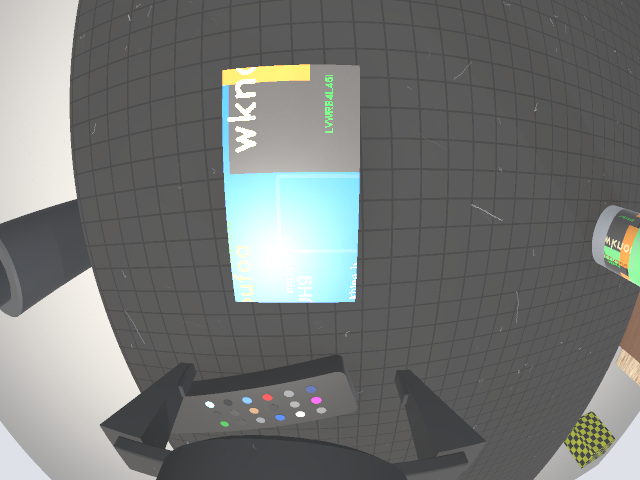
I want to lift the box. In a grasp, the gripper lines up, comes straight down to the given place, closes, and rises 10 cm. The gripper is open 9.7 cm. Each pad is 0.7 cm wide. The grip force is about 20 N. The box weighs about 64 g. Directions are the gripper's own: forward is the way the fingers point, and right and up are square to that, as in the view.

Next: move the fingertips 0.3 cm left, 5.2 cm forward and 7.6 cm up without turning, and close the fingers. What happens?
It's held firmly, and lifts cleanly.

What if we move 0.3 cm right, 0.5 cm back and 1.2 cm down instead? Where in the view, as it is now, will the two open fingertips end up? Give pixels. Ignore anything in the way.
(202, 393) and (399, 398)

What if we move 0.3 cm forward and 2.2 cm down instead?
(205, 395) and (386, 401)

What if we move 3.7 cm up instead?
(180, 302) and (408, 309)

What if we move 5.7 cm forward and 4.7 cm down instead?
(232, 366) and (367, 370)

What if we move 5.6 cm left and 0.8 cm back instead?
(99, 360) and (274, 387)

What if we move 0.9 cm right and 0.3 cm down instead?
(212, 375) and (410, 378)

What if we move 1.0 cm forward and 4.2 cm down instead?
(215, 408) and (379, 413)
